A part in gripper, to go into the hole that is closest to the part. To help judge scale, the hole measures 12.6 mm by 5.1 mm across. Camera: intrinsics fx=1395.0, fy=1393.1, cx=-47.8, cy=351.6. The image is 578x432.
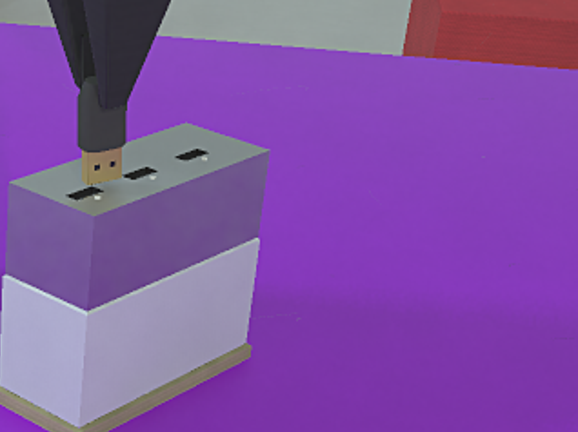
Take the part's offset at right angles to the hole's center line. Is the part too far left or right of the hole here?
right

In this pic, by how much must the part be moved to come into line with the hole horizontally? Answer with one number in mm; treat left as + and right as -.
+5.0 mm

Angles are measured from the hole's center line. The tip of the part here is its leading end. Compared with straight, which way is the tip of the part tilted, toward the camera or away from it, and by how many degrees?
Away from the camera, 4.5°

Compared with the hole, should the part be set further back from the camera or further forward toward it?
Further forward

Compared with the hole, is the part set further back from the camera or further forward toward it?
Further back

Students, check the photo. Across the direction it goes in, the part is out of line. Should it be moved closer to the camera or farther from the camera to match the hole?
Closer

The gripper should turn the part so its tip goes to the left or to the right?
So the tip goes to the left.

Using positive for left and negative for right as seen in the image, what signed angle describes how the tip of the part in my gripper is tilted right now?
-3.7°

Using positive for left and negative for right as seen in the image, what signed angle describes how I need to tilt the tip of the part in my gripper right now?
3.7°

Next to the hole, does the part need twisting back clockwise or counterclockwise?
counterclockwise

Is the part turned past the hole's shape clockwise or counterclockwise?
clockwise
